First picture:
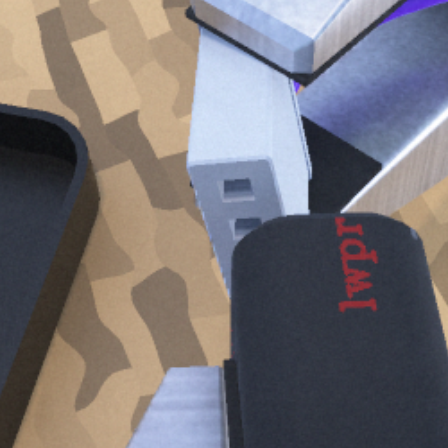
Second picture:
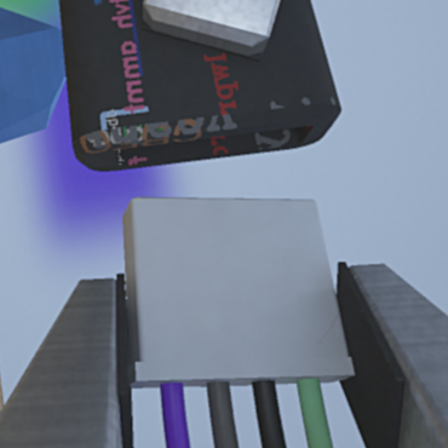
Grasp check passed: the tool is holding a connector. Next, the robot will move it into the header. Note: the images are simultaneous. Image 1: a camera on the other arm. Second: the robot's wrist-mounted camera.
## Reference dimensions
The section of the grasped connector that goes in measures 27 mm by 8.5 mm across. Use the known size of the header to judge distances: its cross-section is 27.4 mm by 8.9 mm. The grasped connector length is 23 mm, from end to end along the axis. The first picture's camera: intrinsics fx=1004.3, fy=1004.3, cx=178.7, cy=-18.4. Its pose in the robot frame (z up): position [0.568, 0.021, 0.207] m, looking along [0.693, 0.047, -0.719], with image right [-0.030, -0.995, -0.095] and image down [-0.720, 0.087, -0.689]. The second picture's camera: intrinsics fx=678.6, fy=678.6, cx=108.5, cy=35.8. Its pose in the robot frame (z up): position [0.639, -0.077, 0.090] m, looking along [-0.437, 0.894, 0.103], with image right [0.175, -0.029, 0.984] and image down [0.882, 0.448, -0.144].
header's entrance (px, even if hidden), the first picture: (312,309)
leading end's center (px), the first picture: (252,246)
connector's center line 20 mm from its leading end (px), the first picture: (257,108)
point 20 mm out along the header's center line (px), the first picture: (291,148)
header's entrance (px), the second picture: (212,146)
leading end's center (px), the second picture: (217,207)
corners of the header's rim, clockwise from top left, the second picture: (116,149), (314,124), (301,144), (118,166)
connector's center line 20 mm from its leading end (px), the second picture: (237,359)
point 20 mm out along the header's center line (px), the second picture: (240,295)
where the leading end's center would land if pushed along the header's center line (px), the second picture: (208,157)
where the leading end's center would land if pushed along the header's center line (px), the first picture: (258,312)
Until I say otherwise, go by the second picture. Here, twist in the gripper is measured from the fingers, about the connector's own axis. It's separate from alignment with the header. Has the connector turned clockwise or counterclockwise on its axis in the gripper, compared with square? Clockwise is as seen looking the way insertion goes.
clockwise
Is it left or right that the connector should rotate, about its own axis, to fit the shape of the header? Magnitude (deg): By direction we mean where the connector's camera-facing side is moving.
left, 11°
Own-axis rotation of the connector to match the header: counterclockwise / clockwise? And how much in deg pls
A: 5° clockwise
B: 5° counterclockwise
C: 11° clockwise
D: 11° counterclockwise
D
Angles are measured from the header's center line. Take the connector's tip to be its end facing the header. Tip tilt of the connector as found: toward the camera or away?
As found, the tip is tilted 7° away from the camera.
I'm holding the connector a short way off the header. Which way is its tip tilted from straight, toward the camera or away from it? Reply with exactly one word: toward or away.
away
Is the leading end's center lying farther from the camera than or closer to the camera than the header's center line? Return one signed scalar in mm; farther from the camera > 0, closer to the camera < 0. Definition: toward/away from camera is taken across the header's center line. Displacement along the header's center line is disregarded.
5.3
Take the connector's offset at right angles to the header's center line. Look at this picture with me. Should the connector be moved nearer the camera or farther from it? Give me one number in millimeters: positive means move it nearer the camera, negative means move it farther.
+5.3 mm
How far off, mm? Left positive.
0.8 mm
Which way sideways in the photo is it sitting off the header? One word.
left
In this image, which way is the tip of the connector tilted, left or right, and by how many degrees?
Right, 3 degrees
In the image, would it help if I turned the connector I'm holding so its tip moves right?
No
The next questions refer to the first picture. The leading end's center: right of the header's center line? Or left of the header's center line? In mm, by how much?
left, 5.4 mm
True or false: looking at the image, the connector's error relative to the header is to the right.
False
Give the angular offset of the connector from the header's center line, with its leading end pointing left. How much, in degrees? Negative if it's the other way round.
6
